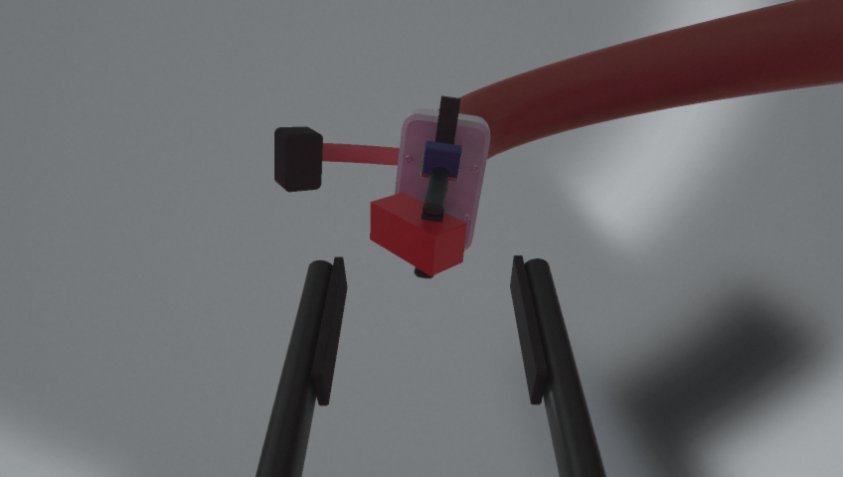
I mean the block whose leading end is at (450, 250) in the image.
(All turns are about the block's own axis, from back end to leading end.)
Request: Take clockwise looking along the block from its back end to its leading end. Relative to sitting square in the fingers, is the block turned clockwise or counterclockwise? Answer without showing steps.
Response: clockwise
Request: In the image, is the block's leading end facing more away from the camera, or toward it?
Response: toward
